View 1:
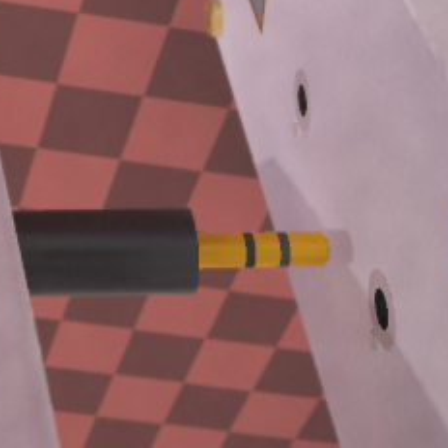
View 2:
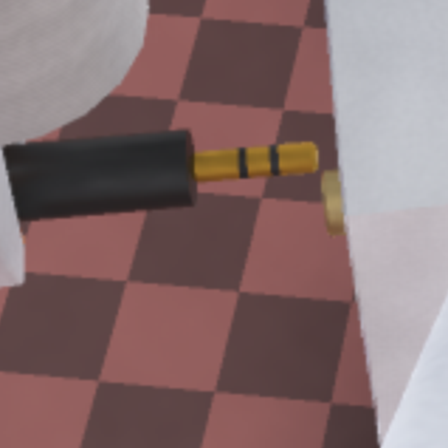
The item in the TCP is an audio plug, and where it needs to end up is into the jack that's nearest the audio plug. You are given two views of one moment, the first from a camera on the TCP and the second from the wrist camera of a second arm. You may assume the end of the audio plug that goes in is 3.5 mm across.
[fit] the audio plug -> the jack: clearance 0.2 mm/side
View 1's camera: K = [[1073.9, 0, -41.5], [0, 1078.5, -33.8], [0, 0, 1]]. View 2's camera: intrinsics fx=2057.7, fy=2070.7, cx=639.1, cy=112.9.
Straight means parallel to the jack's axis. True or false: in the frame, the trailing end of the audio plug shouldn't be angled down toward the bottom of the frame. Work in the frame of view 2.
False
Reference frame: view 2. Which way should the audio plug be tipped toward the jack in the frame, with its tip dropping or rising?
rising
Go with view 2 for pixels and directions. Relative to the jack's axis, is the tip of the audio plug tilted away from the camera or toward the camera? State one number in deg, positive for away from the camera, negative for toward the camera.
-1
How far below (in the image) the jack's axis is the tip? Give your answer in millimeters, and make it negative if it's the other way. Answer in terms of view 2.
4.3
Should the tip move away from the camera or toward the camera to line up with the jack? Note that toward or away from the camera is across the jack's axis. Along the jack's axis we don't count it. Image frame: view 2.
Toward
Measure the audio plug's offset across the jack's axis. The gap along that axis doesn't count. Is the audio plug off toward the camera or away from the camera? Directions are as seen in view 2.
away from the camera
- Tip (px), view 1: (326, 248)
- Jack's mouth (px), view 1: (381, 308)
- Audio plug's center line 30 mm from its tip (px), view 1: (36, 252)
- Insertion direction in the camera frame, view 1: [1.00, -0.05, -0.05]
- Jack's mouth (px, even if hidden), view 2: (341, 115)
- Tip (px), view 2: (317, 156)
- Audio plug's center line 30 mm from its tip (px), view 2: (45, 180)
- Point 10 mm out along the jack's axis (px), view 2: (249, 125)
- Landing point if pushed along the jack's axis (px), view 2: (347, 153)
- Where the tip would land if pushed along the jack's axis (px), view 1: (359, 247)
